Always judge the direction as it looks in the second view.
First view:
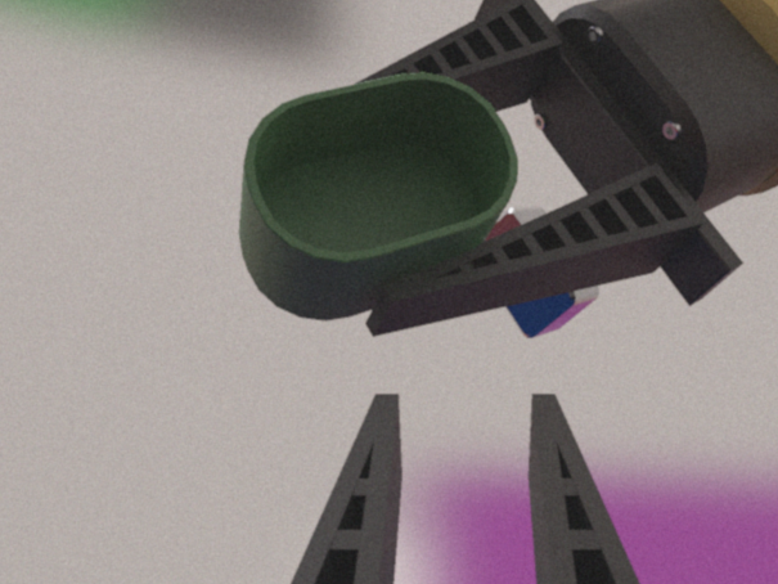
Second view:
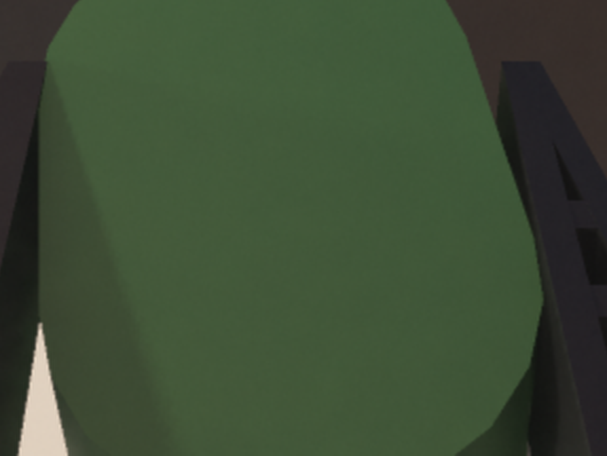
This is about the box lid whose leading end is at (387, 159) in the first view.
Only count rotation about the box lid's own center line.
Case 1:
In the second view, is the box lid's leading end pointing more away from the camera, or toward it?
away
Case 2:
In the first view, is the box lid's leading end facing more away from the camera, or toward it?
toward
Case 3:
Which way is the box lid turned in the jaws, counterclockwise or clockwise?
counterclockwise
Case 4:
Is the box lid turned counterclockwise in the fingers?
yes
